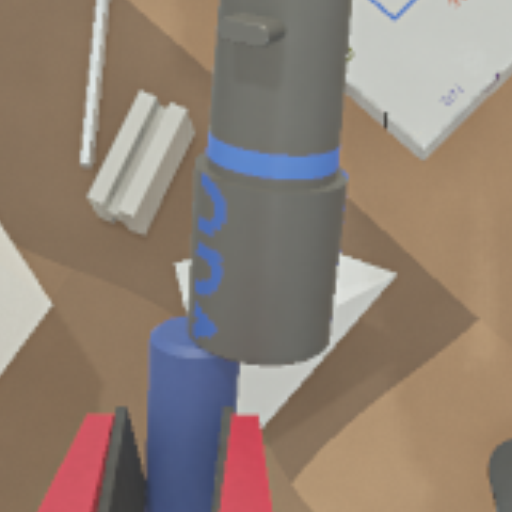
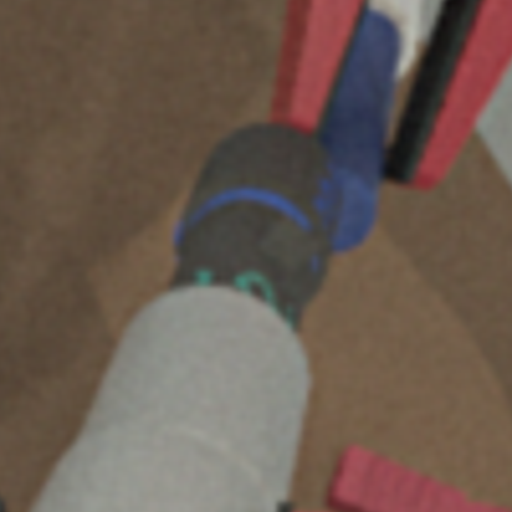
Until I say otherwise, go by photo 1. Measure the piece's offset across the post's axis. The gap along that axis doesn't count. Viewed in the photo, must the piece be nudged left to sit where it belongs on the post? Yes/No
Yes
